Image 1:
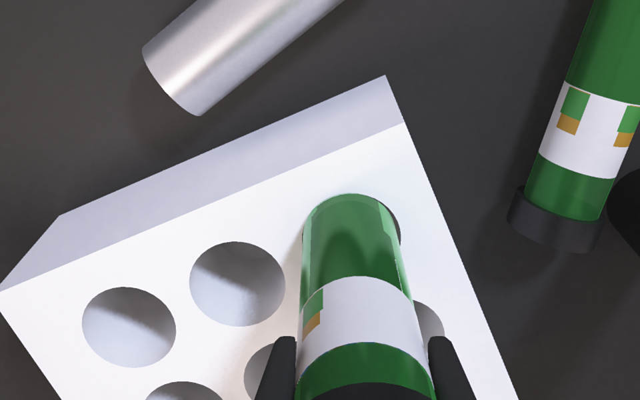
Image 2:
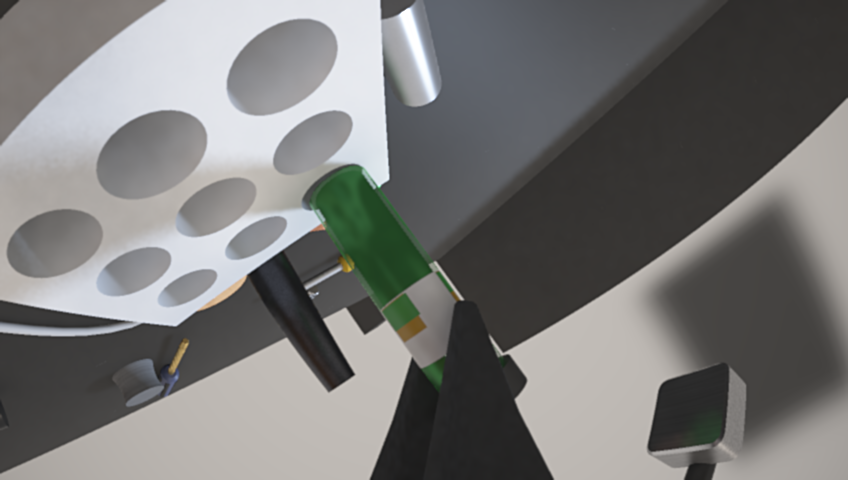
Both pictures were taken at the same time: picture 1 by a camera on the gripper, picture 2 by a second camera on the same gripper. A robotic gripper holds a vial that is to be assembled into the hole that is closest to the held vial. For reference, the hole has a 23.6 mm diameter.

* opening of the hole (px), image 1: (351, 239)
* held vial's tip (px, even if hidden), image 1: (349, 234)
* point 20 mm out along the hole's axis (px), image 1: (355, 279)
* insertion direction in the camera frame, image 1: [0.00, -0.37, 0.93]
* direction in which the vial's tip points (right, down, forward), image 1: [0.00, -0.37, 0.93]
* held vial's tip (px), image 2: (336, 185)
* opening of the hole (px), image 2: (332, 188)
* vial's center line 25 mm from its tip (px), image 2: (378, 246)
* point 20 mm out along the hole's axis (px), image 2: (365, 236)
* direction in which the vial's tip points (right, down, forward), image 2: [-0.58, -0.80, 0.17]
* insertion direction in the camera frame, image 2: [-0.58, -0.80, 0.17]
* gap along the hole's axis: 0.0 cm
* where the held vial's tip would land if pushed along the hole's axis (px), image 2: (336, 185)
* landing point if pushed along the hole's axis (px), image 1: (349, 233)
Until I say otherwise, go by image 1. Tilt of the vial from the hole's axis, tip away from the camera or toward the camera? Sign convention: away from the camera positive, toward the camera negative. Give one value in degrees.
0
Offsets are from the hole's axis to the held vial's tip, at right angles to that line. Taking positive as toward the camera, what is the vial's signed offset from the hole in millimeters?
+2 mm
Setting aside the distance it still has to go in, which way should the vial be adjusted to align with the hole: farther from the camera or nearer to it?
Farther
